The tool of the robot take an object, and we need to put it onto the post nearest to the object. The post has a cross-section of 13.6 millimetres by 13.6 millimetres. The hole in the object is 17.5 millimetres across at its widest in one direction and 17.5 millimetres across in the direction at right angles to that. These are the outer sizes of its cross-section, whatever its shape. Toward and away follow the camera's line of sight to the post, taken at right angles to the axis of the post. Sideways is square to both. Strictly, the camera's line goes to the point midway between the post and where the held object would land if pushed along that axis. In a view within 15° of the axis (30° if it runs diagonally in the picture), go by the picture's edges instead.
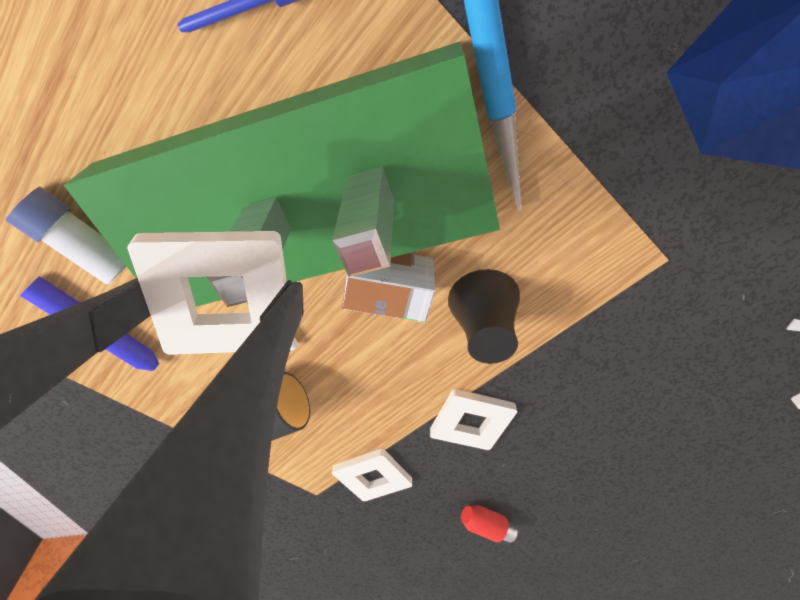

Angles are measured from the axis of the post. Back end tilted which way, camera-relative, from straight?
Toward the camera.

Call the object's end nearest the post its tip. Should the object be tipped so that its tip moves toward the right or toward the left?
Its tip should move toward the right.

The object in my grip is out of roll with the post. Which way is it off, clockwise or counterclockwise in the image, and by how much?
Clockwise, by 19°.

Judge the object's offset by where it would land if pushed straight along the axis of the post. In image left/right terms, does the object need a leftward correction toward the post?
No
